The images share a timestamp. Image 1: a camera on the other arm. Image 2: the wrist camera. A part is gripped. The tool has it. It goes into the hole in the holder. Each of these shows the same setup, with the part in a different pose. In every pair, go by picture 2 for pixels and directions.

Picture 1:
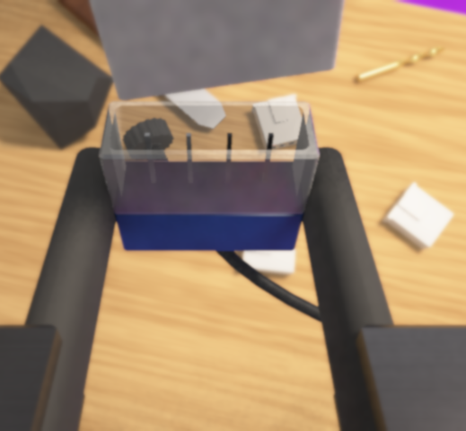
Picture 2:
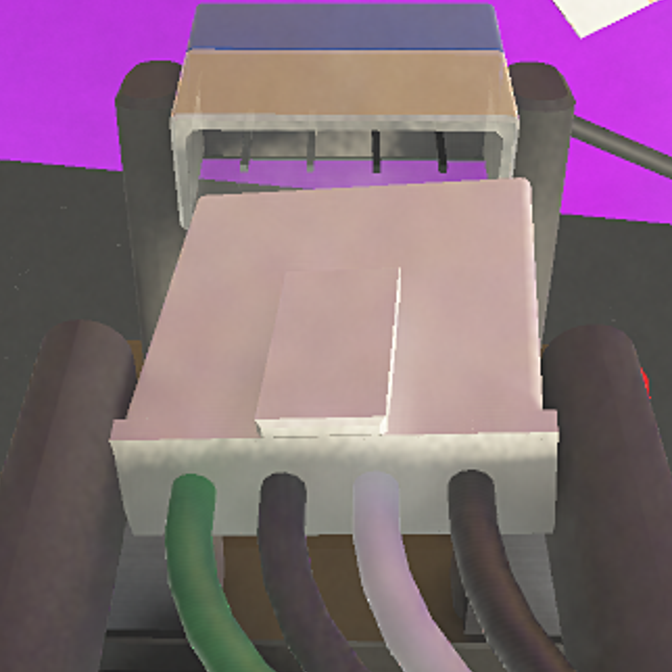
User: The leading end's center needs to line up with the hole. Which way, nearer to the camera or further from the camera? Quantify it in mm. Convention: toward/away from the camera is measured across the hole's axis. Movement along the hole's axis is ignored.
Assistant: Further, 1 mm
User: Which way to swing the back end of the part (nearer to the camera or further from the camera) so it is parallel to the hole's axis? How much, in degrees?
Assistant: 0.0°
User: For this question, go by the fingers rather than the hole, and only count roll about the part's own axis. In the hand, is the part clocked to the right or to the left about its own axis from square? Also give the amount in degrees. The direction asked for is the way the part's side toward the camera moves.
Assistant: Left, 6.9°
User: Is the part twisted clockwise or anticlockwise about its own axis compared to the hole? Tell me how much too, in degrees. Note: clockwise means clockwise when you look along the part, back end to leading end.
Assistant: Anticlockwise, 6.9°
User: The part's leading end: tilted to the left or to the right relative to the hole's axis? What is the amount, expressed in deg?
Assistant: Right, 4.8°
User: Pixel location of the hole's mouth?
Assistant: (343, 178)
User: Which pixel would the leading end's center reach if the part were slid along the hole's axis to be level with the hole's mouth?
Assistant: (363, 170)
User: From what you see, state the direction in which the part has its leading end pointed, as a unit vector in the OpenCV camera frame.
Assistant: [0.11, -0.71, 0.70]

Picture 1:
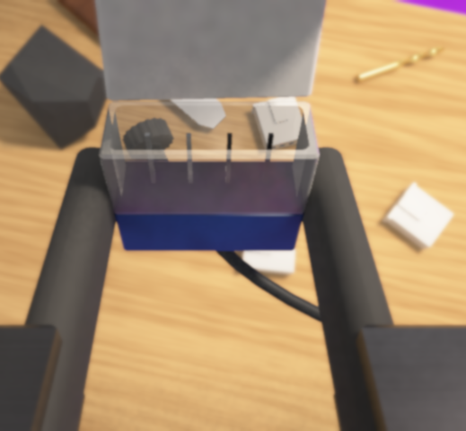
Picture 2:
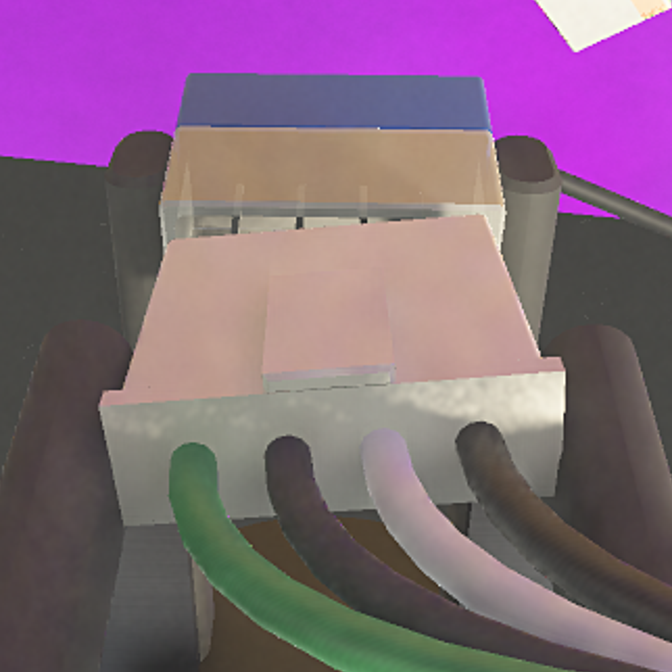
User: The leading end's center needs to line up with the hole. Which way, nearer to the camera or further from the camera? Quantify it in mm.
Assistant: Further, 2 mm
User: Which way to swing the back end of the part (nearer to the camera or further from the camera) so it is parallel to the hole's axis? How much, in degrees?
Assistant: Further, 14.5°
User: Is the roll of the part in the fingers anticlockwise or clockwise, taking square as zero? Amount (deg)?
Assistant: Anticlockwise, 4.8°
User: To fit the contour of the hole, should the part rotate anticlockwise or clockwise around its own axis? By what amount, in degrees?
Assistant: Clockwise, 5.2°
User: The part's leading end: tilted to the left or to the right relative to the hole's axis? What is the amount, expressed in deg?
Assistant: Left, 1.2°
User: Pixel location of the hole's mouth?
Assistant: (331, 261)
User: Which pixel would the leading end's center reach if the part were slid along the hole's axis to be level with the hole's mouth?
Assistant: (330, 238)
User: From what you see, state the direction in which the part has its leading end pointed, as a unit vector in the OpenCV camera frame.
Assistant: [0.00, -0.53, 0.85]

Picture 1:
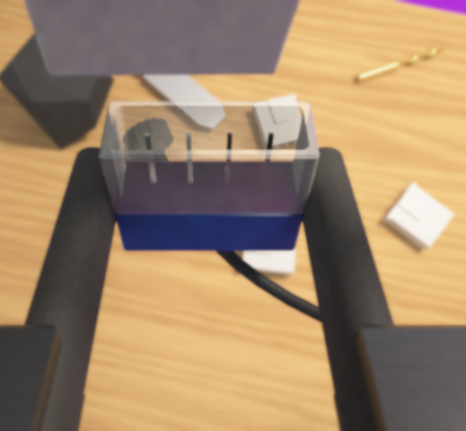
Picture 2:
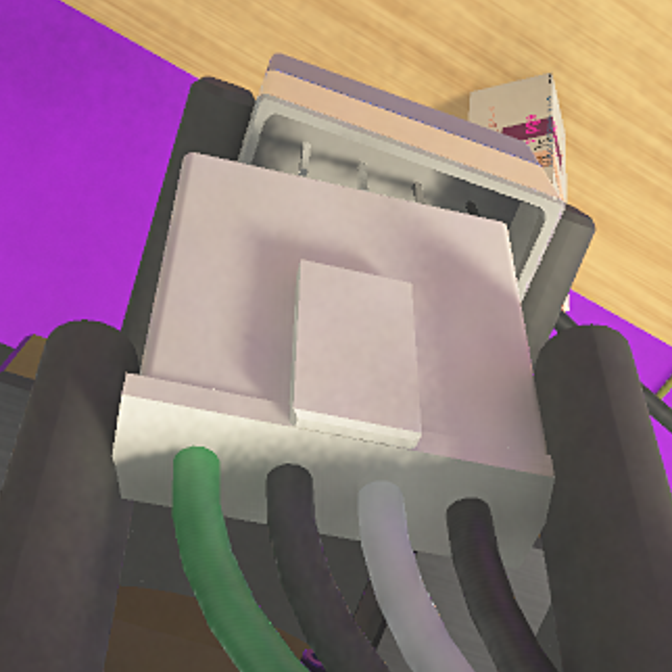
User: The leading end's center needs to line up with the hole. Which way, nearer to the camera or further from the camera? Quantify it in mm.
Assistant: Further, 2 mm
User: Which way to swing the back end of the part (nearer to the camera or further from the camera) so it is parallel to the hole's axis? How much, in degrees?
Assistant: Nearer, 16.0°
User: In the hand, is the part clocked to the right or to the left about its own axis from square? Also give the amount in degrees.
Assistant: Right, 13.9°
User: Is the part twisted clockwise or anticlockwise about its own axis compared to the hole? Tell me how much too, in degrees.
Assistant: Anticlockwise, 5.0°
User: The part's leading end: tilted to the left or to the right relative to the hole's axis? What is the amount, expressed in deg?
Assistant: Right, 1.5°
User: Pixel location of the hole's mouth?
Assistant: (393, 208)
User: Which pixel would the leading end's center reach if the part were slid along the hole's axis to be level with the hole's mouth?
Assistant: (338, 189)
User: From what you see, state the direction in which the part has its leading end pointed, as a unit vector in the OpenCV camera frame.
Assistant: [0.02, -0.71, 0.70]

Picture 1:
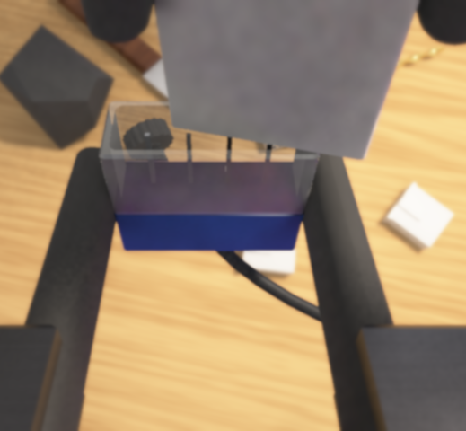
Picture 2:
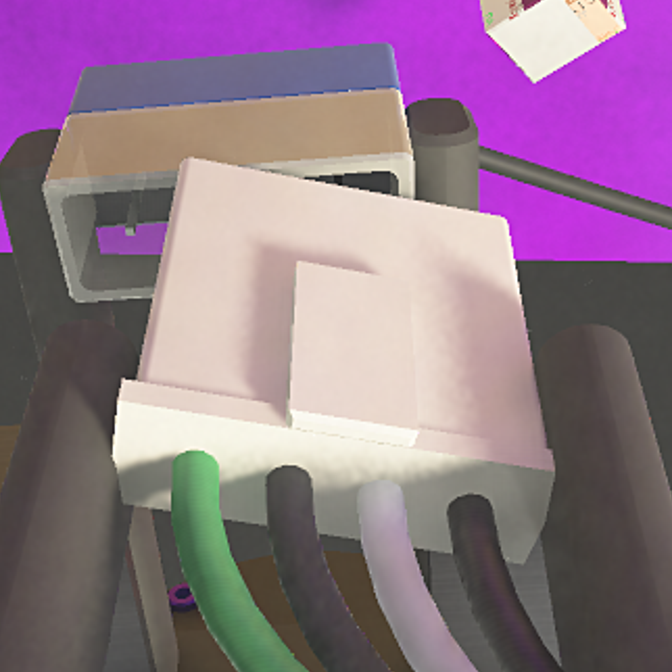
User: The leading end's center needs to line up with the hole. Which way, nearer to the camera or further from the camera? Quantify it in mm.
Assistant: Further, 1 mm
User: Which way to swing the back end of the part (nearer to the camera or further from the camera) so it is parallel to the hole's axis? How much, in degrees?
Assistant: Nearer, 3.4°
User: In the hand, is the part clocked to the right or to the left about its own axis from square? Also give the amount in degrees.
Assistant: Right, 11.7°
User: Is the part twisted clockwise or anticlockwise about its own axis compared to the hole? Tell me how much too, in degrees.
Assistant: Clockwise, 15.7°
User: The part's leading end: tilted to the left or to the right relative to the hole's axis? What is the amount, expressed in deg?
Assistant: Right, 2.2°
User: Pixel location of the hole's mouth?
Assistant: (234, 233)
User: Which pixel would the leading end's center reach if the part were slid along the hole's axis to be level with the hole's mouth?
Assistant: (337, 225)
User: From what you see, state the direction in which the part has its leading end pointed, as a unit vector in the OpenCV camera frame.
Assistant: [0.02, -0.71, 0.70]
